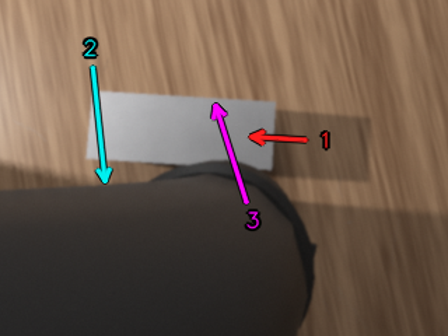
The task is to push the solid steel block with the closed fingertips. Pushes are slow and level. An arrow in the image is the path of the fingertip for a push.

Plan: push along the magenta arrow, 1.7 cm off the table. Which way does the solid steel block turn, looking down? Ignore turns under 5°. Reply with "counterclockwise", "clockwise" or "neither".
counterclockwise
